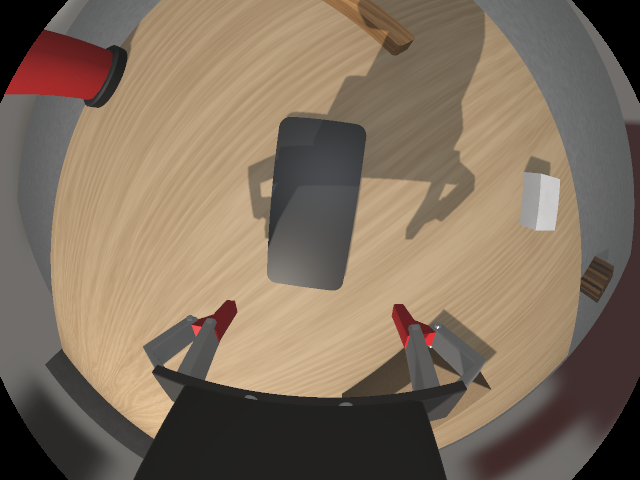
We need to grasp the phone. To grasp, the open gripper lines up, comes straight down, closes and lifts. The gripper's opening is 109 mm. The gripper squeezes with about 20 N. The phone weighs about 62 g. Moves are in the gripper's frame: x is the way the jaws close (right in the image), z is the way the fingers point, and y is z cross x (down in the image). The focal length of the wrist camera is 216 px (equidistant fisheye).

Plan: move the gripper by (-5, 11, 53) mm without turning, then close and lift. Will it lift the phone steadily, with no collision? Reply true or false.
false

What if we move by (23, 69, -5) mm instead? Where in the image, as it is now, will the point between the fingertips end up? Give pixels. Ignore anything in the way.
(342, 379)
